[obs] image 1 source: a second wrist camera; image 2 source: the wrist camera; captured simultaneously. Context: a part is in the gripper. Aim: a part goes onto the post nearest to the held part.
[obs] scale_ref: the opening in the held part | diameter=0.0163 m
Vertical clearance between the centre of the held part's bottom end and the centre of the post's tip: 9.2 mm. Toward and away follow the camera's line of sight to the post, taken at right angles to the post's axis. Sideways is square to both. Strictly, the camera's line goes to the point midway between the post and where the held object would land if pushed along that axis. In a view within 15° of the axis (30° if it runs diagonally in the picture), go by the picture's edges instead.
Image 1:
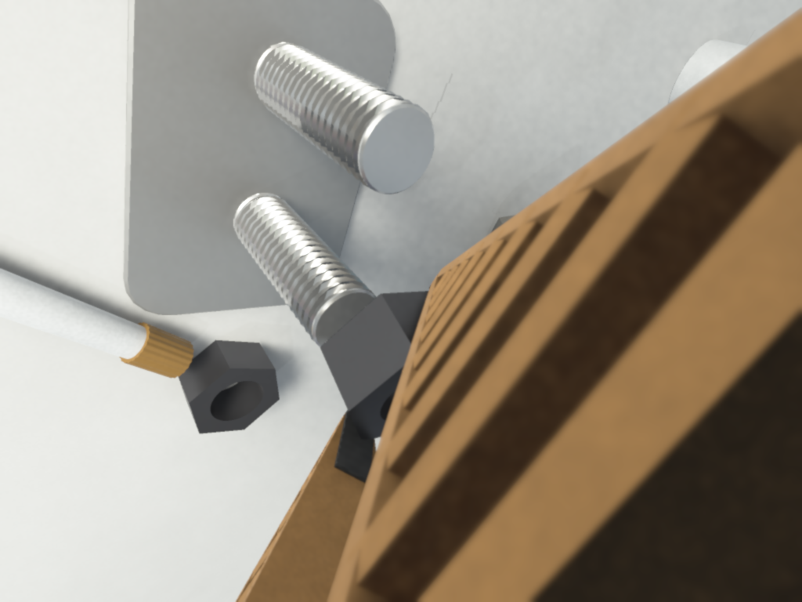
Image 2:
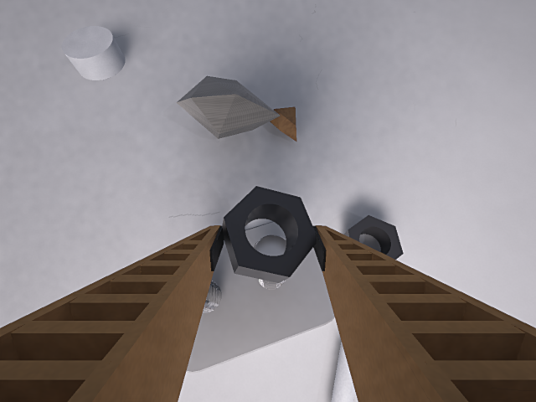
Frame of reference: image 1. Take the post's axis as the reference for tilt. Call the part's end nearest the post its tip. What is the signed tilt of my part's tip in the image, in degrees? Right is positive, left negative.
11°
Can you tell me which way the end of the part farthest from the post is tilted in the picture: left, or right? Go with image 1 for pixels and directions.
Left
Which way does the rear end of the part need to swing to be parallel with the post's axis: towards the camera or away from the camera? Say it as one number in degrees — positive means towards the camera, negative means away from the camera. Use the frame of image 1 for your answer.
5
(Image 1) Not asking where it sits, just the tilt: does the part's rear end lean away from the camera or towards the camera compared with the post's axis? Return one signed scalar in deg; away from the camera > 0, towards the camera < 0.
5
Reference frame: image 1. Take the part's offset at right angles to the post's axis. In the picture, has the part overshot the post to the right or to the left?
It has overshot to the right.
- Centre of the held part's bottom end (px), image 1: (389, 337)
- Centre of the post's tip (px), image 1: (347, 322)
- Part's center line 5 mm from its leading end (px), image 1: (400, 357)
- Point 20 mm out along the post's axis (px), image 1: (402, 387)
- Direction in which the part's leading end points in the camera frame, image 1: [-0.44, -0.71, 0.55]
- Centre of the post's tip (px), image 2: (273, 254)
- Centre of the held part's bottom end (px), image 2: (263, 240)
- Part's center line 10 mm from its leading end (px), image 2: (269, 232)
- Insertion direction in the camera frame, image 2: [0.00, 0.41, 0.91]
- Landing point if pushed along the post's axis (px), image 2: (263, 247)
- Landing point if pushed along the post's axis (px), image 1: (364, 310)
